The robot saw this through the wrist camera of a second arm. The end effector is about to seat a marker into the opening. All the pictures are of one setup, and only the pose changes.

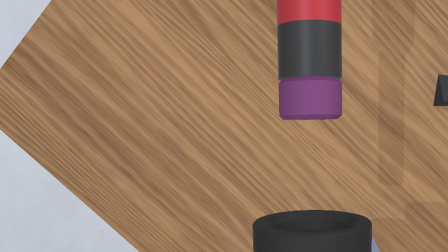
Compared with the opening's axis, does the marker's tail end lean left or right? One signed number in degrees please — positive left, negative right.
0
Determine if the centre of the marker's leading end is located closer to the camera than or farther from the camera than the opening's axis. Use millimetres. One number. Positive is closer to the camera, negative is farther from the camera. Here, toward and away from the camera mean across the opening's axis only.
0
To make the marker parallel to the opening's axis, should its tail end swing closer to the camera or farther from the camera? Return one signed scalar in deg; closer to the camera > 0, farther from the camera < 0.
0
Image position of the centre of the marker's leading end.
(310, 119)
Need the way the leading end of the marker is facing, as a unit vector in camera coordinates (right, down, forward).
[0.02, 0.99, 0.16]
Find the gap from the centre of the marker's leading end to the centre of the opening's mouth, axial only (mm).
25 mm

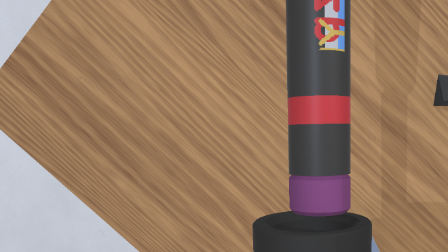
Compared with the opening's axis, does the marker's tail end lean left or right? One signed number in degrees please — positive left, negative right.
0
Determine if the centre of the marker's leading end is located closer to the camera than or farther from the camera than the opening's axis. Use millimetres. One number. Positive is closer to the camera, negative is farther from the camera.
0
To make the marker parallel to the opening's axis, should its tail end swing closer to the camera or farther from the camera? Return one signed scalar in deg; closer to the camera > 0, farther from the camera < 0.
1
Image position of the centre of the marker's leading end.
(320, 211)
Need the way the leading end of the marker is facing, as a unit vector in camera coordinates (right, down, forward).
[0.02, 0.99, 0.14]
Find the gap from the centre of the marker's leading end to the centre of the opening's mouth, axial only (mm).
2 mm
